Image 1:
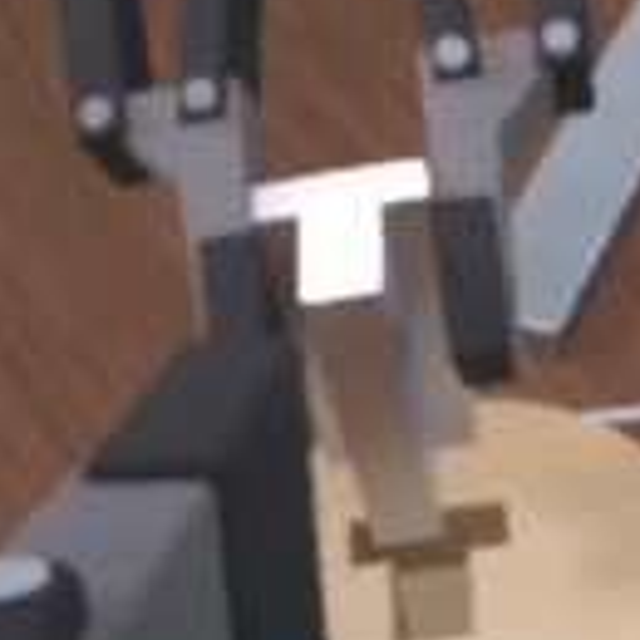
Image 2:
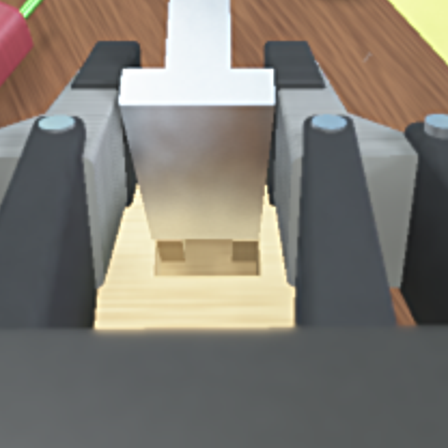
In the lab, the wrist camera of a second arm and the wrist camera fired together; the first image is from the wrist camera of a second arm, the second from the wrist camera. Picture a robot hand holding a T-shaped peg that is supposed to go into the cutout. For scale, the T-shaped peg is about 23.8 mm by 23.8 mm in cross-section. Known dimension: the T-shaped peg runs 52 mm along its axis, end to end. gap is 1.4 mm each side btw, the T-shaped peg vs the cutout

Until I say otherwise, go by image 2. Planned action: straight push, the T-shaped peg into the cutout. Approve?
Not yet. Move the T-shaped peg 1.0 mm away from the viewer. Then slide it straight in.
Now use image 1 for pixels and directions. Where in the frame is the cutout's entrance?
[430, 573]
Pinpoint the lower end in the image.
[405, 480]
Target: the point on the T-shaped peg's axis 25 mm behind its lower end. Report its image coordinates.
[375, 370]
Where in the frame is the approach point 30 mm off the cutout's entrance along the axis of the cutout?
[397, 453]
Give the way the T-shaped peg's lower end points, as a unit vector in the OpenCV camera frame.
[0.04, 0.60, 0.80]
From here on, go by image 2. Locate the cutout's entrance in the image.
[207, 225]
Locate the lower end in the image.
[206, 190]
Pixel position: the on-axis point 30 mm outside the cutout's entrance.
[204, 171]
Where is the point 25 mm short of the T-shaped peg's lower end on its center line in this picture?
[203, 133]
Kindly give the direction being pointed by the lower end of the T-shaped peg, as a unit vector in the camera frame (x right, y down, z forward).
[-0.01, 0.56, 0.83]
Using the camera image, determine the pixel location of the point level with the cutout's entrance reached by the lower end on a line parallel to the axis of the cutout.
[208, 229]
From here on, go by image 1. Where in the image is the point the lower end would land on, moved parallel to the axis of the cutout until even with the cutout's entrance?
[429, 568]
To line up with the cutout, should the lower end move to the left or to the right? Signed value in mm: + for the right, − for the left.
0.0
